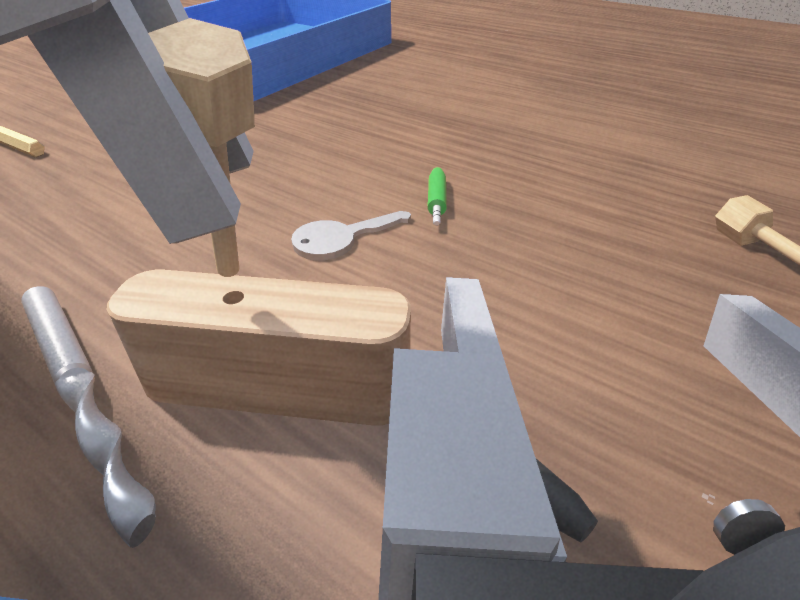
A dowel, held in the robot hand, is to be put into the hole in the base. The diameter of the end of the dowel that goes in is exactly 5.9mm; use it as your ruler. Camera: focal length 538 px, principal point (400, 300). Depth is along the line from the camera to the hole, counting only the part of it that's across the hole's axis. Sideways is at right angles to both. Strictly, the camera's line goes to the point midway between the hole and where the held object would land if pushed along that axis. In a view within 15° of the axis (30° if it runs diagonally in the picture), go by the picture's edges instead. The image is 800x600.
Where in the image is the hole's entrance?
(233, 297)
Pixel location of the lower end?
(228, 269)
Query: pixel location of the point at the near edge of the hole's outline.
(234, 303)
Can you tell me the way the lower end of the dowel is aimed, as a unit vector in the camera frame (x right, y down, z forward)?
[-0.18, 0.56, 0.81]
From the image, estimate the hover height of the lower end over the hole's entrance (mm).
11.8
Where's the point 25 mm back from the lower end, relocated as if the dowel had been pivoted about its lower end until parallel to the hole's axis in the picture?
(206, 185)
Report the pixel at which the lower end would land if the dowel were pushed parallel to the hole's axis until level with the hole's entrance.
(236, 302)
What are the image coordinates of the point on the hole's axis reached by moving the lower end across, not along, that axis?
(224, 264)
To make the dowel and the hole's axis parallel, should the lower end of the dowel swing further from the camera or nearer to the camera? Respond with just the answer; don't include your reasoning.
Nearer
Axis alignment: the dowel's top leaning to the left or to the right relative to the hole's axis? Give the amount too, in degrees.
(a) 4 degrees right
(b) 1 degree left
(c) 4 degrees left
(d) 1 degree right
a
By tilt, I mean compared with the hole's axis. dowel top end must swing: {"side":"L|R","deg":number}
{"side":"L","deg":4}
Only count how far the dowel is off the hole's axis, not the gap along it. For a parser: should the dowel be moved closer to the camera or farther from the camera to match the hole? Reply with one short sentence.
It should be moved farther from the camera.
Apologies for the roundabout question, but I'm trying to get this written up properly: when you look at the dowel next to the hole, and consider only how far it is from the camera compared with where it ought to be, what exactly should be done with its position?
Move it farther from the camera
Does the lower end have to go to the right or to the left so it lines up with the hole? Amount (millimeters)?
0.5 mm left
